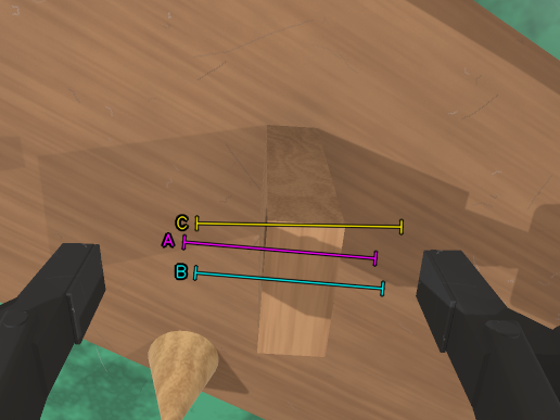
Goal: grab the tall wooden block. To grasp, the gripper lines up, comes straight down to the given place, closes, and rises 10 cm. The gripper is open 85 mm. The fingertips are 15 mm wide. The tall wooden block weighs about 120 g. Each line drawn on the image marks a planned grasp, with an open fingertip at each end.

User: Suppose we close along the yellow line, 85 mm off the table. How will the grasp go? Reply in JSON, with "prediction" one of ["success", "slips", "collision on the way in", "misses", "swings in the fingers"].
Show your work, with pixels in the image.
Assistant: Open fingertips: (196, 223) and (401, 226)
Way in: clear.
The fingers overlap it by 23 mm from their tips.
Width at the pads: 28 mm
Once gripped, the pads press on it head-on.
Weight: about 120 g
Center of mass: (291, 223), 17 mm horizontally from the middle of where it's gripped
The pads can hold that.
Answer: {"prediction": "success"}
